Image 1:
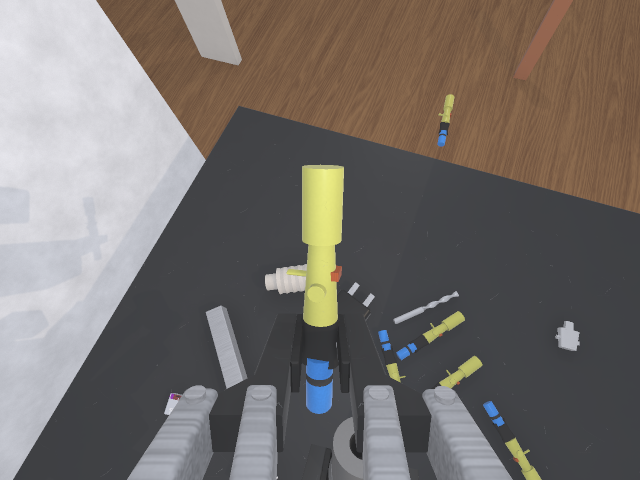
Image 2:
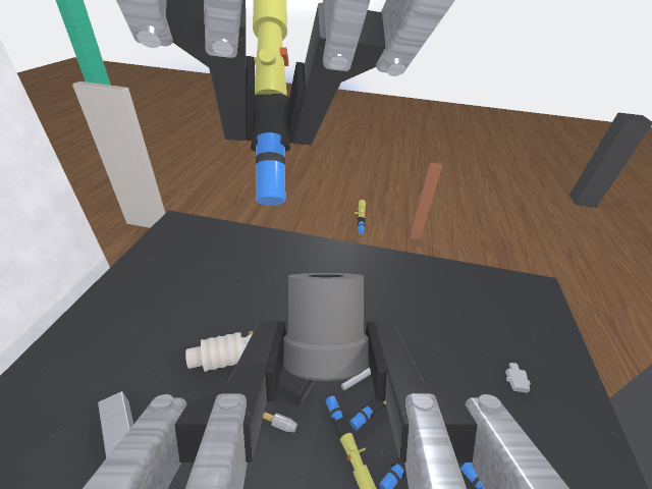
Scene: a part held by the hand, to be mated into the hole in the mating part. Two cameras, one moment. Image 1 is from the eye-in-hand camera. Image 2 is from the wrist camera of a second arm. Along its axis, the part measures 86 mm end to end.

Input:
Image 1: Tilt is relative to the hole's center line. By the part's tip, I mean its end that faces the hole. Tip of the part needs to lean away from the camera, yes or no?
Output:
Yes

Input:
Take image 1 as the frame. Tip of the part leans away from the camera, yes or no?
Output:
No

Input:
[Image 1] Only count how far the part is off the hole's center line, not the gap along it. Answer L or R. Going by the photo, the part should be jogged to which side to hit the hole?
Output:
R

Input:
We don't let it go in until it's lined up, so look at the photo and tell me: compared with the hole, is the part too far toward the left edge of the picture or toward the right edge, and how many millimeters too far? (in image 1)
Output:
Toward the left edge, 18.4 mm
